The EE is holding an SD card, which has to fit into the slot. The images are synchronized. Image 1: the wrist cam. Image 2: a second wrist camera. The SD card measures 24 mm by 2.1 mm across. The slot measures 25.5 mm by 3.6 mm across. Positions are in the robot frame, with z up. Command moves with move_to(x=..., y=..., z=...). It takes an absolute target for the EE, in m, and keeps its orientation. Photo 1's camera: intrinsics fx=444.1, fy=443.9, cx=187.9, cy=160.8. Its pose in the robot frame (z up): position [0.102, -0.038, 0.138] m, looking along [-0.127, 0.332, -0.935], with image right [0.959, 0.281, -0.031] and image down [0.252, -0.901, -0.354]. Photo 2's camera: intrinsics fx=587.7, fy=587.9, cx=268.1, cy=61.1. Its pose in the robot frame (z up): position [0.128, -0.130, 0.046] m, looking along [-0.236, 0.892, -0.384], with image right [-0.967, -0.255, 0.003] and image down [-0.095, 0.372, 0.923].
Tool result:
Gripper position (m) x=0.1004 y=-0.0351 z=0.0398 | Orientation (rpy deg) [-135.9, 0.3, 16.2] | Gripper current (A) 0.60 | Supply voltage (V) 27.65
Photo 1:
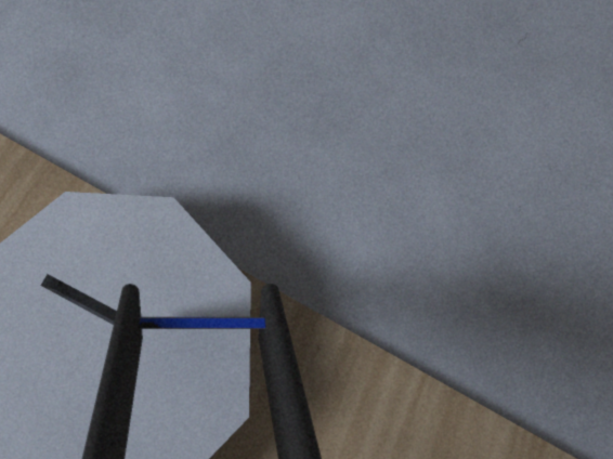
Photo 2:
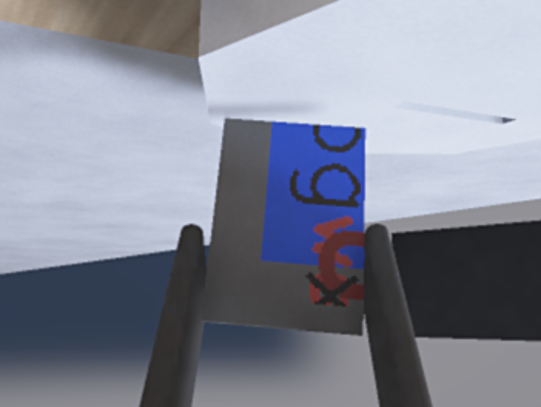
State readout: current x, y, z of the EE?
x=0.1004 y=-0.0351 z=0.0398
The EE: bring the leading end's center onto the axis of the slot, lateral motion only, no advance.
move_to(x=0.0707, y=-0.0384, z=0.0398)
